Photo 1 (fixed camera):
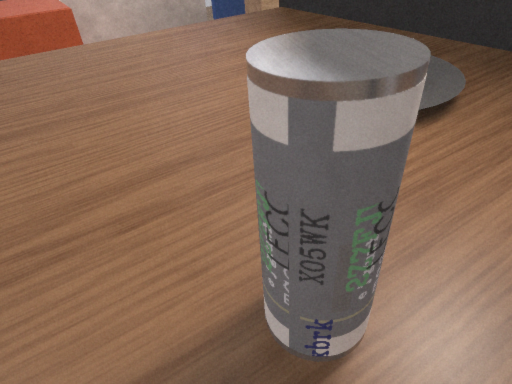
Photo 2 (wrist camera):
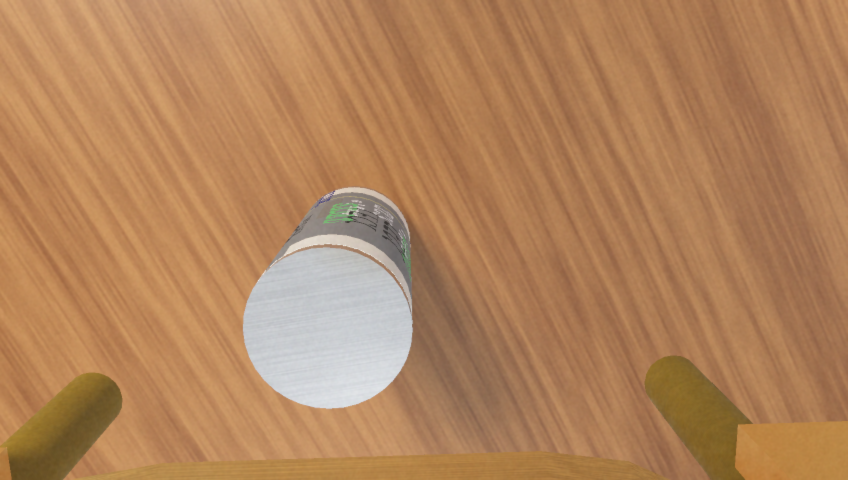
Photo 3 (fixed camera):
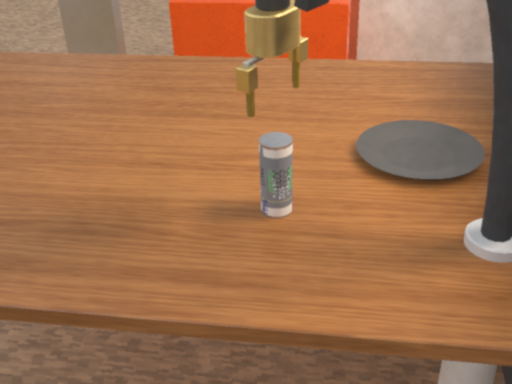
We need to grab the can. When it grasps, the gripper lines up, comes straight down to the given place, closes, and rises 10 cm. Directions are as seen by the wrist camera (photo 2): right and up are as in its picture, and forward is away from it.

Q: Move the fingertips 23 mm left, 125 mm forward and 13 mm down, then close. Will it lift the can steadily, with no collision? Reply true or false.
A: false

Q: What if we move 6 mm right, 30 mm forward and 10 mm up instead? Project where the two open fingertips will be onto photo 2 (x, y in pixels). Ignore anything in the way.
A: [199, 331] and [633, 318]

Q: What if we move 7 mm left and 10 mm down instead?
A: [92, 441] and [610, 425]

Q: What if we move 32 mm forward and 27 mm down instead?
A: [175, 476] and [605, 463]
